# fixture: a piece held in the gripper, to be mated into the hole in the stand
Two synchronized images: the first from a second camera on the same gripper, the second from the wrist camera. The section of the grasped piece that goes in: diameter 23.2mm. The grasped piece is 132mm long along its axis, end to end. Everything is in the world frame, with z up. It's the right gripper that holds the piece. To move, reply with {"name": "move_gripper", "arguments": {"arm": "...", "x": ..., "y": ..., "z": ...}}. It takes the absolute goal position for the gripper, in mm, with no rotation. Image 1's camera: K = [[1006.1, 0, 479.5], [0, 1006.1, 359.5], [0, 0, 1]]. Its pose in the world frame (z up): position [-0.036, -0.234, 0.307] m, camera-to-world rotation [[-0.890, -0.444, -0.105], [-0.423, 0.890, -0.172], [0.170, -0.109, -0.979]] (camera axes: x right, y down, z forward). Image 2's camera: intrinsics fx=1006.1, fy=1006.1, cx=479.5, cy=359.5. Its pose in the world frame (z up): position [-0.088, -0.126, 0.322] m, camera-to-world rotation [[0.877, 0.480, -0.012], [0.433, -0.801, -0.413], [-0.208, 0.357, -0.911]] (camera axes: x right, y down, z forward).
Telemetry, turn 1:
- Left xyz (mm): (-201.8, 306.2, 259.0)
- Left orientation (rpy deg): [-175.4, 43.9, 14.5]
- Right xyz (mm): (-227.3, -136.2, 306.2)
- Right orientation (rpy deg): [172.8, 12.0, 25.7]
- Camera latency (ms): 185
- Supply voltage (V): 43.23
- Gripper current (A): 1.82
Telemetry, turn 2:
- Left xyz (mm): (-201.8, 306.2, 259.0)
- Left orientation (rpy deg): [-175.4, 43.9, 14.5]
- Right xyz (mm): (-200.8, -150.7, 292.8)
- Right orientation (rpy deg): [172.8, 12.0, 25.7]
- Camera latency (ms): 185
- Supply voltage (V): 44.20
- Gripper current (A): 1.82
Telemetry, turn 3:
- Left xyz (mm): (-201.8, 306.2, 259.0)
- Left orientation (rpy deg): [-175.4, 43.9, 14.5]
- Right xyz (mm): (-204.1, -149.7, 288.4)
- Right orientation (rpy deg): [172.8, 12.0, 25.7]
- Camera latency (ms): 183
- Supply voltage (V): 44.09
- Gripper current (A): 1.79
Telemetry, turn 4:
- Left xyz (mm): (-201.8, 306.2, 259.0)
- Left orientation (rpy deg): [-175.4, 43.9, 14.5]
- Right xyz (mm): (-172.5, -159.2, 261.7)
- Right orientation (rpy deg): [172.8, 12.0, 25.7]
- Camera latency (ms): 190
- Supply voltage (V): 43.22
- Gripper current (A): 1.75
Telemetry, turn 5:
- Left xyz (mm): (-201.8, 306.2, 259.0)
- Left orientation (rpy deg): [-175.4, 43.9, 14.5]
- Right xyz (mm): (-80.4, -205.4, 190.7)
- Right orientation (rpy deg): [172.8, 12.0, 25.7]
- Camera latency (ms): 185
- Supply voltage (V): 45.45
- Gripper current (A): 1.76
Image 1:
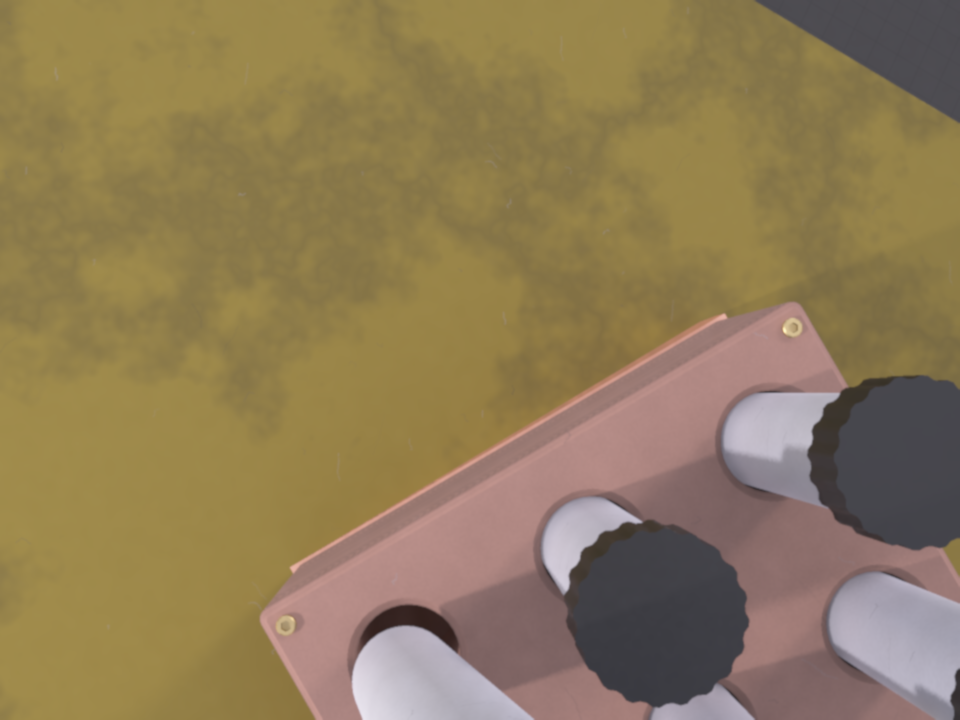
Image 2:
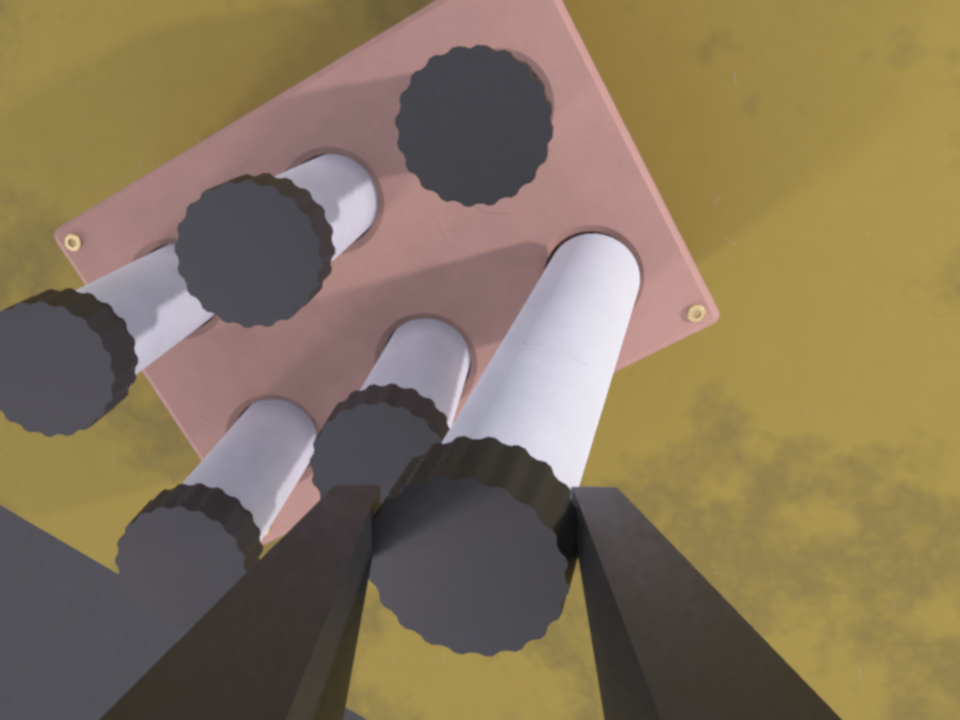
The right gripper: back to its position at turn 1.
{"name": "move_gripper", "arguments": {"arm": "right", "x": -227.3, "y": -136.2, "z": 306.2}}
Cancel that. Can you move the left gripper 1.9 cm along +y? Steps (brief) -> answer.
Now at (-201.8, 306.2, 259.0)
Move by (0.0, 19.0, 0.0)
x: -201.8 + 0.0 = -201.8
y: 306.2 + 19.0 = 325.2
z: 259.0 + 0.0 = 259.0
Answer: {"name": "move_gripper", "arguments": {"arm": "left", "x": -201.8, "y": 325.2, "z": 259.0}}
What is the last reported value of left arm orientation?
[-175.4, 43.9, 14.5]
